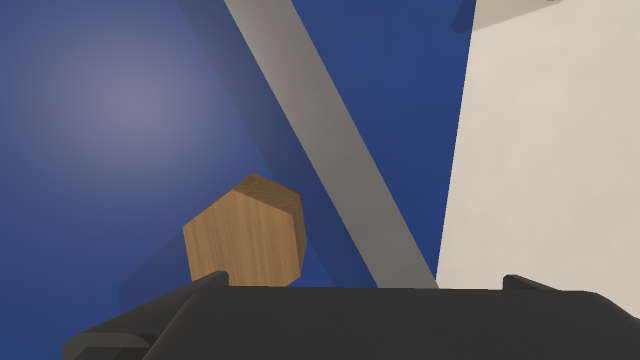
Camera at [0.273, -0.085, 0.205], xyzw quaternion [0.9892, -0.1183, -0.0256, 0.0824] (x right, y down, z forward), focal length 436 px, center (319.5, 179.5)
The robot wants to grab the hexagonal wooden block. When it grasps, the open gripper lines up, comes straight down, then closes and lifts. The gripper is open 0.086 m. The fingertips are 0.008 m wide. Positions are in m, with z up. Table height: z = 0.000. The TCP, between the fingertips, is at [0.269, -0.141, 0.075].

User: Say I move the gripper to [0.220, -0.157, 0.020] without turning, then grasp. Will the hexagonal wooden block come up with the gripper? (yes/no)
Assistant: no

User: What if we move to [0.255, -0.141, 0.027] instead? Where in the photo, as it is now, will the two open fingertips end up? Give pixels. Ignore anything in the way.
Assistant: [223, 243] and [424, 245]

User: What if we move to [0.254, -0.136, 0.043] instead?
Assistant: [207, 244] and [428, 247]

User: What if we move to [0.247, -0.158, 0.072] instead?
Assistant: [181, 337] and [440, 341]

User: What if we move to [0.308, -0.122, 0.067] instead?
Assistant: [333, 190] and [604, 192]

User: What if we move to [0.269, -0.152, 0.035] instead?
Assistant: [258, 266] and [469, 269]

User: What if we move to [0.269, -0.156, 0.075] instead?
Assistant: [241, 323] and [510, 328]
